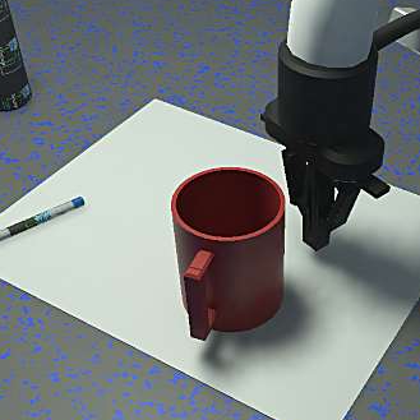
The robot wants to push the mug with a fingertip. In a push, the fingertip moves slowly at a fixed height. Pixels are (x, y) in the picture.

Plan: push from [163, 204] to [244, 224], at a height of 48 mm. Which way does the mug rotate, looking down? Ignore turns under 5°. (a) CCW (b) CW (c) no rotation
b
